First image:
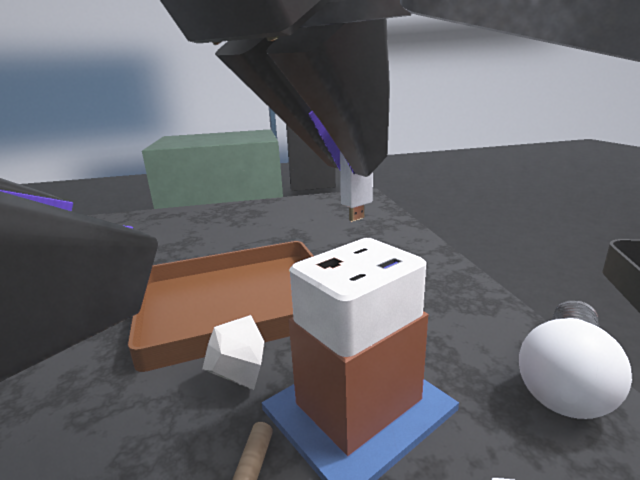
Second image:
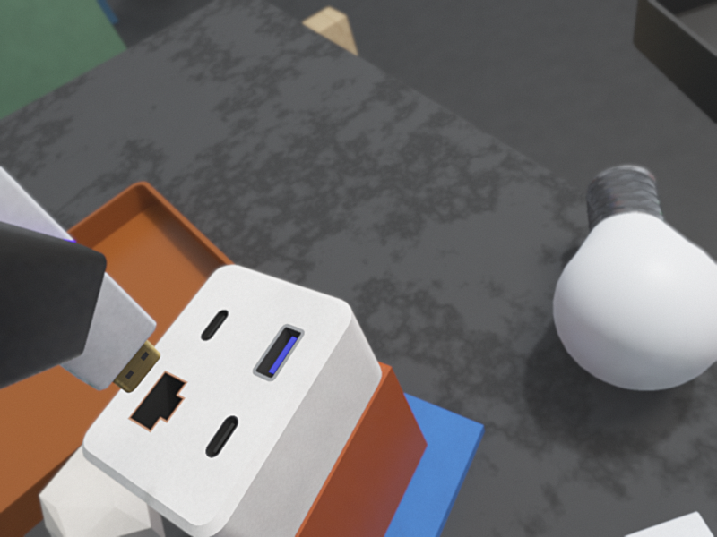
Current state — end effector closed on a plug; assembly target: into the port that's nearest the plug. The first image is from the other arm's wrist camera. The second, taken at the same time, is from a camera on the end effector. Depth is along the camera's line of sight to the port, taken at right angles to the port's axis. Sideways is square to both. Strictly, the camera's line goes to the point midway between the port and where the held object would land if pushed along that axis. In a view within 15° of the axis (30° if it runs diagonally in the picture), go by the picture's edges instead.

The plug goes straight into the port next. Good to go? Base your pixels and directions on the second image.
Yes. It's lined up and straight, so guide it straight in.

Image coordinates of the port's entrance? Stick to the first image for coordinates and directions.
(357, 277)

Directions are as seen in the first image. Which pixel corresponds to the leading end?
(356, 219)

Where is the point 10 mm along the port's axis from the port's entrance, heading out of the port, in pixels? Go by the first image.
(357, 257)

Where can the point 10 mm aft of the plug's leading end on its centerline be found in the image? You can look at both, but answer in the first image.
(356, 196)

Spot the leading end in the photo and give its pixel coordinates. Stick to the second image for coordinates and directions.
(143, 372)

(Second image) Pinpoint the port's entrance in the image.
(222, 436)

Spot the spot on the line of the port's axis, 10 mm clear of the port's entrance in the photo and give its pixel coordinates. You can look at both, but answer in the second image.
(198, 416)

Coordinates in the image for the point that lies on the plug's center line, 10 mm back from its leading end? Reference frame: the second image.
(107, 341)

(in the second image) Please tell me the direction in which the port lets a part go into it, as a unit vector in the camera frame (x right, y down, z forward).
[0.27, 0.61, 0.75]

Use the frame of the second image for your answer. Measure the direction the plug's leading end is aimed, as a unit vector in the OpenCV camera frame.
[0.26, 0.62, 0.74]

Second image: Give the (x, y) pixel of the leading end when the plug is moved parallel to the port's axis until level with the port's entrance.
(221, 436)

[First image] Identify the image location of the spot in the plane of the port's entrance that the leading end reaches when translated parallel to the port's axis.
(357, 277)
